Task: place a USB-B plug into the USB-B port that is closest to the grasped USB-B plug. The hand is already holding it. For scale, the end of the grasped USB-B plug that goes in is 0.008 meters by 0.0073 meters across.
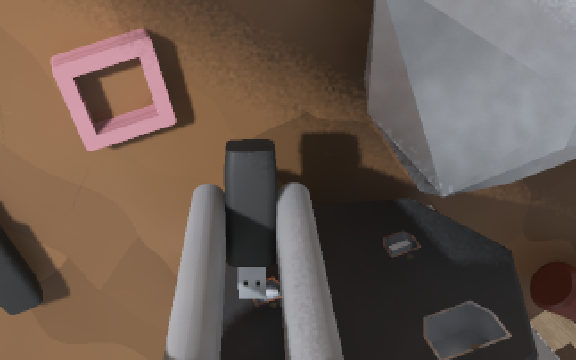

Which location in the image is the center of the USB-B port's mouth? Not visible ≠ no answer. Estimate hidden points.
(267, 290)
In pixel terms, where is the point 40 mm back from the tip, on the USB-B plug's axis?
(250, 170)
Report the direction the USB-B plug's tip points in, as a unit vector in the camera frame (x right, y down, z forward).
[0.03, 0.87, 0.49]
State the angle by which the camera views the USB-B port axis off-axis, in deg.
42.5°
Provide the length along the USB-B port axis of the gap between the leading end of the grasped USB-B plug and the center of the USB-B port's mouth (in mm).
5.0 mm
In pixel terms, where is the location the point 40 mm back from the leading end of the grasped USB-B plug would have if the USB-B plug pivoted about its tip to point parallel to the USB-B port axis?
(222, 192)
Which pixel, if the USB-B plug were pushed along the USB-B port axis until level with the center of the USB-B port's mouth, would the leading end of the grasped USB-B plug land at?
(255, 303)
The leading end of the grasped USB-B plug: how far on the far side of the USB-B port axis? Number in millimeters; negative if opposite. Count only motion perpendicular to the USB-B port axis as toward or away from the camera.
-3.7
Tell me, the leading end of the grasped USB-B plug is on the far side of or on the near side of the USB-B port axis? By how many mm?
near side, 3.7 mm
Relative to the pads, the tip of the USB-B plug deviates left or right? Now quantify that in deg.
0.0°
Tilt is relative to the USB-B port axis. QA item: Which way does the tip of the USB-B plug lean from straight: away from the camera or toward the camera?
The tip leans 13.3° toward the camera.
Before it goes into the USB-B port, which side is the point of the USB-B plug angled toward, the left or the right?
It's angled toward the left.
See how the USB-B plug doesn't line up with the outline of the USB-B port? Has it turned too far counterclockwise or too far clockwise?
clockwise
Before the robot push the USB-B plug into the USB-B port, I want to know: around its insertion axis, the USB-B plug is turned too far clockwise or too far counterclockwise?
Too far clockwise
